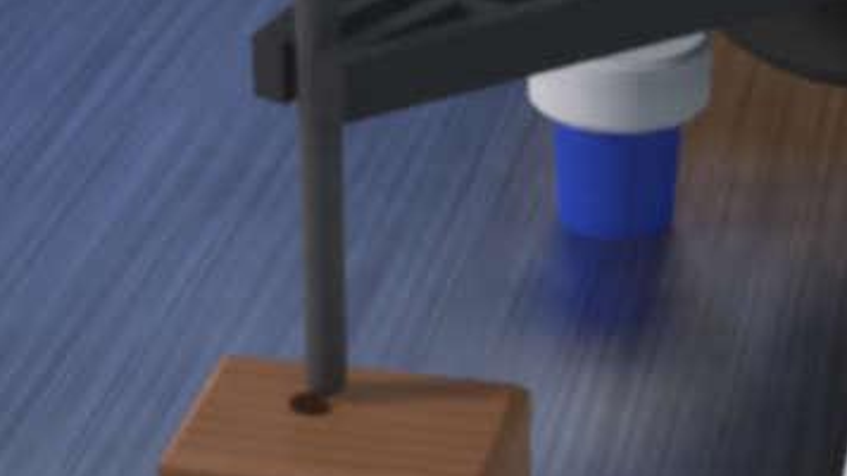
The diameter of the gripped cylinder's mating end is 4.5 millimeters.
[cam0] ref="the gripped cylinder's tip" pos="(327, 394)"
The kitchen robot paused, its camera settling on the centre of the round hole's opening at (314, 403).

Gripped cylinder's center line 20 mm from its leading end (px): (322, 222)
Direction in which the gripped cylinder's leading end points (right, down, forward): [0.02, 0.87, 0.49]
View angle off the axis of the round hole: 61°
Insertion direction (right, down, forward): [0.02, 0.87, 0.49]
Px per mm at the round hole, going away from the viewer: 4.6
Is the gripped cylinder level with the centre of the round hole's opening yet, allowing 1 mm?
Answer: Yes
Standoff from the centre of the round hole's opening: 0.1 mm
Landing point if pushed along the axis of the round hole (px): (327, 395)
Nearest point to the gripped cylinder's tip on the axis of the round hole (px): (314, 401)
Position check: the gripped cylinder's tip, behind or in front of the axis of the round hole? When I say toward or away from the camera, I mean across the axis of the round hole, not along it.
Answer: Behind
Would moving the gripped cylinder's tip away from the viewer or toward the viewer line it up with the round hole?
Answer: Toward
